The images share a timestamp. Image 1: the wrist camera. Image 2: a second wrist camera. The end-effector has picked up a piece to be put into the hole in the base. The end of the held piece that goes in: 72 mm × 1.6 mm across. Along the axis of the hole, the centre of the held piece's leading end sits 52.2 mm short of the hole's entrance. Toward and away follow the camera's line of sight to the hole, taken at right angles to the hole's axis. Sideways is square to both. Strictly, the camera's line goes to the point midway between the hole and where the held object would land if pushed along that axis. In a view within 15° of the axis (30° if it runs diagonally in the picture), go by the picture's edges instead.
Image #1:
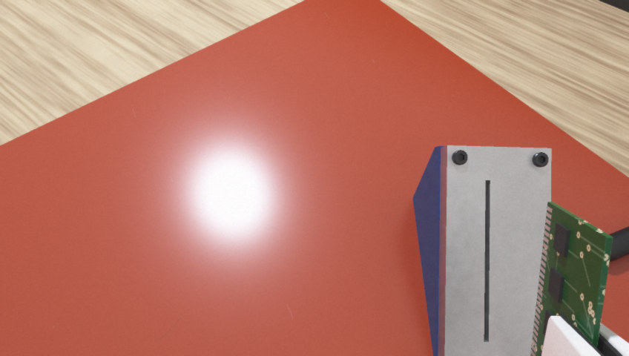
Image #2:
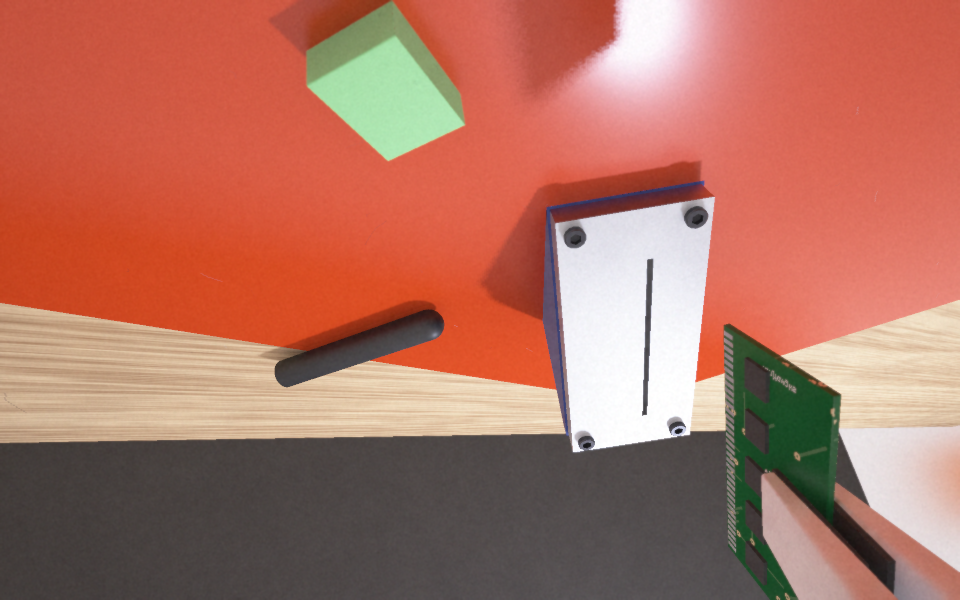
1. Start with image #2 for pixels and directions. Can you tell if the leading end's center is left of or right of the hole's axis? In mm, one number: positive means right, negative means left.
7.3
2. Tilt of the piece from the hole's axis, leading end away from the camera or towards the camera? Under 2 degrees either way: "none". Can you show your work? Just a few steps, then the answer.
Leading end at (728, 444)
10 mm back along its center line: (751, 467)
If it were straight, that would be at (745, 475)
The difference has a component of 3.8 px towards the camera
At about 2.31 px/mm, that's 3.8 / 2.31 = 1.6 mm
Its tail end leans asin(1.6 / 10) = 9° that way, so its leading end points away from the camera
Final answer: Away
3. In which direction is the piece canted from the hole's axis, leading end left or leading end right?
Left
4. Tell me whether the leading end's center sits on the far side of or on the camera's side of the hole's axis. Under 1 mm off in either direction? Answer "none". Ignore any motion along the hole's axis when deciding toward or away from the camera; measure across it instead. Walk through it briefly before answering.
Image #2: leading end at (728, 444), hole at (647, 345)
Image #1: leading end at (538, 306), hole at (487, 260)
Let g be the gap along the axis, d the offset away from image #2's camera, and s the offset to the right in image #2
s ≈ 7.3 mm
In image #2 it looks 32.4 mm out along the axis: 0.7 g + 0.72 d - 0.02 s = 32.4
In image #1 it looks 19.2 mm out along the axis: 0.41 g - 0.59 d - 0.69 s = 19.2
Solving: g = 51.8 mm, d = -5.1 mm
Final answer: Camera's side
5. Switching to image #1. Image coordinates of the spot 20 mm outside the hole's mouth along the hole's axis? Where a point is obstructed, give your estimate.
(507, 267)
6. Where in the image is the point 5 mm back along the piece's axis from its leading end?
(544, 314)
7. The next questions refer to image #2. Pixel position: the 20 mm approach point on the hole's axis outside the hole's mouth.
(667, 384)
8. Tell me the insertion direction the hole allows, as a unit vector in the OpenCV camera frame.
[-0.07, -0.57, 0.82]
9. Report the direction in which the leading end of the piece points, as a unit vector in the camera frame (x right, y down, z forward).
[-0.16, -0.33, 0.93]
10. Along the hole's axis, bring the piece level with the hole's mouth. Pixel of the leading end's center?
(661, 326)
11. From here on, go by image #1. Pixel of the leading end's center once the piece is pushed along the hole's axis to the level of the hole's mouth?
(476, 277)
